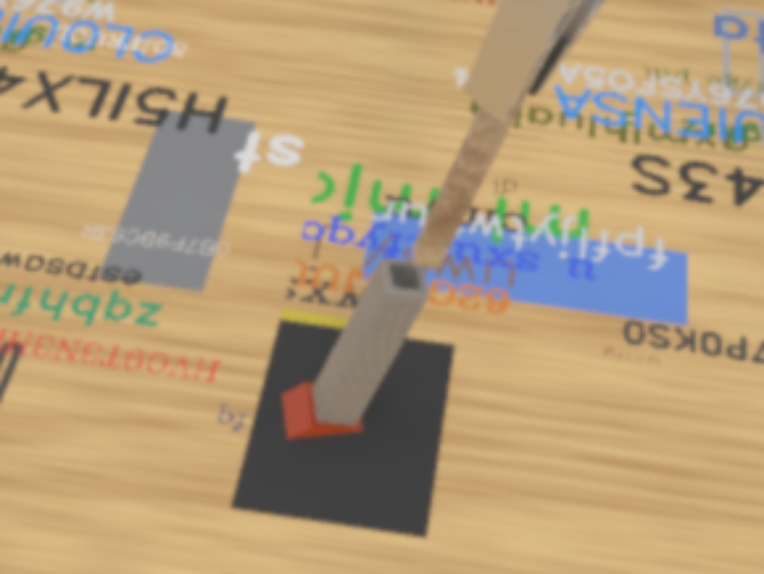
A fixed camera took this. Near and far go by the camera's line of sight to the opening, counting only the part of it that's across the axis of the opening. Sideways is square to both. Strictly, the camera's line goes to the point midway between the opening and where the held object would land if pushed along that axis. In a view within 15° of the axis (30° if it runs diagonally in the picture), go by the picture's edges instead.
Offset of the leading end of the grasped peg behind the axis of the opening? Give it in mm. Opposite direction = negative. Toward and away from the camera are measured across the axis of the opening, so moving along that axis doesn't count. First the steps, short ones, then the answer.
Leading end at (425, 257), opening at (405, 276)
Gap along the axis ≈ 5.6 mm
Pushed straight in, it lands at (418, 270)
Its miss has a component of 10.8 px away from the viewer
Scale that way ≈ 2.54 px/mm
Offset = 10.8 / 2.54 = 4.3 mm
Final answer: +4.3

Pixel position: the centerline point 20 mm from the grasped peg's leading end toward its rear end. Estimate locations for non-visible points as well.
(451, 205)

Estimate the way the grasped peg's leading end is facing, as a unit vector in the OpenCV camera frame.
[-0.32, 0.69, 0.65]

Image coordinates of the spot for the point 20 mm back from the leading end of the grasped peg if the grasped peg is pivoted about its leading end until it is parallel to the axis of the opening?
(454, 206)

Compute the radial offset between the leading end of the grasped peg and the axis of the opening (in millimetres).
4.8
